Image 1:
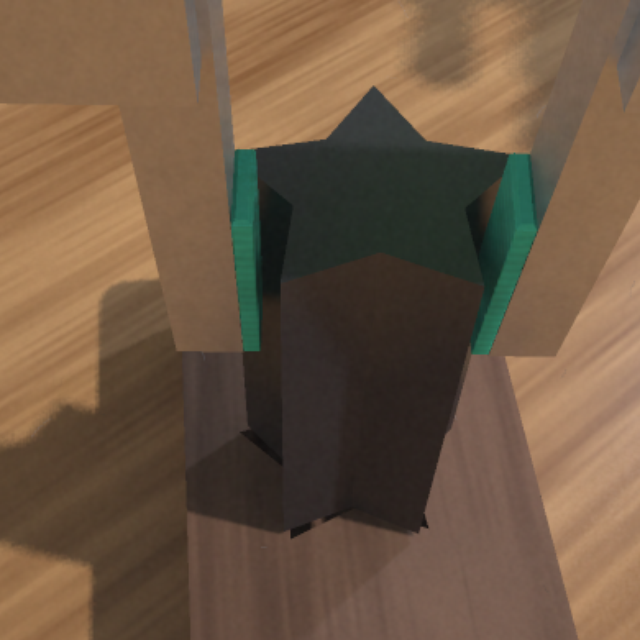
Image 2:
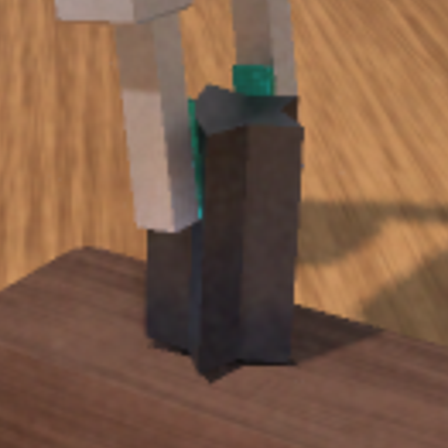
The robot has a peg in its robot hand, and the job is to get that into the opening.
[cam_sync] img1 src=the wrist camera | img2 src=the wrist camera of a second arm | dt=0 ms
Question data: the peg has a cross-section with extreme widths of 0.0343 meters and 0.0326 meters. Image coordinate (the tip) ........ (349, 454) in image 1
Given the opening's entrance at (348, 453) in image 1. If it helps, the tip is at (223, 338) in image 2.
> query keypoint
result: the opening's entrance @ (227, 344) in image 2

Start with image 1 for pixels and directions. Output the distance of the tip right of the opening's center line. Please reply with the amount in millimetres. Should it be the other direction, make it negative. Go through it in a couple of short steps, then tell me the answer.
Tip at (349, 454), opening at (348, 453)
Gap along the axis ≈ 1.1 mm
Pushed straight in, it lands at (349, 458)
Its miss has a component of 1.3 px right
Scale that way ≈ 6.01 px/mm
Offset = 1.3 / 6.01 = 0.2 mm
Final answer: 0.2
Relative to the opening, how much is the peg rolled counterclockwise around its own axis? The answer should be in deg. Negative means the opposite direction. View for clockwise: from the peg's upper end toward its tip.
-6
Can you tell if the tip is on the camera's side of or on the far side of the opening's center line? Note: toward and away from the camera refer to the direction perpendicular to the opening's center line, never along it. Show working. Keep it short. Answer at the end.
Image 1: tip at (349, 454), opening at (348, 453)
Image 2: tip at (223, 338), opening at (227, 344)
Let g be the gap along the axis, d the offset away from image 1's camera, and s the offset to the right in image 1
s ≈ 0.2 mm
In image 1 it looks -0.2 mm out along the axis: 0.54 g + 0.84 d = -0.2
In image 2 it looks 1.2 mm out along the axis: 0.88 g - 0.31 d - 0.36 s = 1.2
Solving: g = 1.1 mm, d = -1.0 mm
Final answer: camera's side
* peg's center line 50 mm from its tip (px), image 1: (374, 224)
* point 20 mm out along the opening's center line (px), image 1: (356, 380)
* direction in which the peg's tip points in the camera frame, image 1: [0.00, 0.50, 0.86]
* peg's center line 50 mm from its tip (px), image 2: (232, 132)
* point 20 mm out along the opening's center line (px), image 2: (231, 265)
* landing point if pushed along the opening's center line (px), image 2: (223, 343)
